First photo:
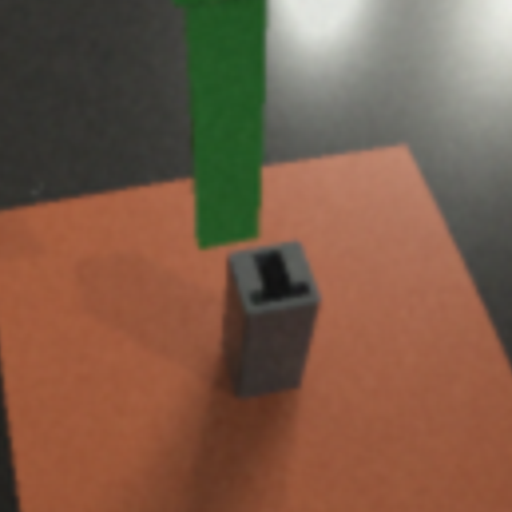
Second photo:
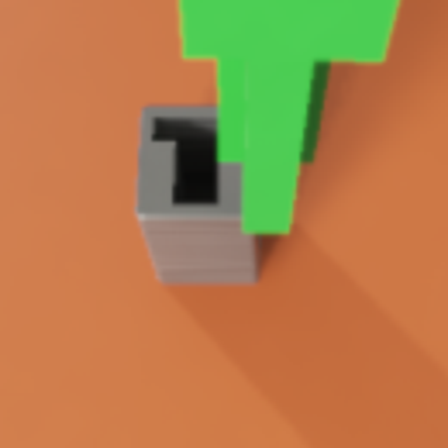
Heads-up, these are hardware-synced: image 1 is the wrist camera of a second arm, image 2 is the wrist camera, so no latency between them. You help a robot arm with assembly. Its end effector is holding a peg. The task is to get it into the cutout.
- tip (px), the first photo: (221, 221)
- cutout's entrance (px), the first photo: (274, 275)
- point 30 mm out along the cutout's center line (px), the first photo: (286, 183)
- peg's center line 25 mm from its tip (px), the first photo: (220, 137)
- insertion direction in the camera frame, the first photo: [0.08, 0.58, 0.81]
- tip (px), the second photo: (266, 185)
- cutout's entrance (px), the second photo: (197, 160)
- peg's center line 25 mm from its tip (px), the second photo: (271, 119)
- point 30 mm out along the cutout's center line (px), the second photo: (182, 82)
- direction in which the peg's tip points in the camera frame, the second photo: [-0.04, 0.48, 0.87]
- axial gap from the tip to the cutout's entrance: 12.2 mm
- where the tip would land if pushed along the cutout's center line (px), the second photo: (267, 211)
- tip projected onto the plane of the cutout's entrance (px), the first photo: (219, 256)

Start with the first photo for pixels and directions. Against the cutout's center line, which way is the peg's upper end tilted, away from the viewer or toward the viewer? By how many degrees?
1° toward

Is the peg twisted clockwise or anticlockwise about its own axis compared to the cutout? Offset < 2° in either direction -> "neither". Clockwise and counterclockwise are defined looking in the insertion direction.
neither

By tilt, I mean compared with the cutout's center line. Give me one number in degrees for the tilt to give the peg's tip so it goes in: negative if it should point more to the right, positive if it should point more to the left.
+2°

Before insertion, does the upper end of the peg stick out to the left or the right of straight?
left

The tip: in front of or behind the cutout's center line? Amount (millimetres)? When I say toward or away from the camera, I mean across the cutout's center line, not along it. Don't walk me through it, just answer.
3.7 mm behind

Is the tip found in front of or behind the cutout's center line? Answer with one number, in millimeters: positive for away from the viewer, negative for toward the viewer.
+3.7

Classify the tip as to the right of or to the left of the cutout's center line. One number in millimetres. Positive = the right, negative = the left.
-12.1

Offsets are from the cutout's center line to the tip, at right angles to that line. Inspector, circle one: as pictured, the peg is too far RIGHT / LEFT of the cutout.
Left

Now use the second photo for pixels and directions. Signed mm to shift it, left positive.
9.1 mm
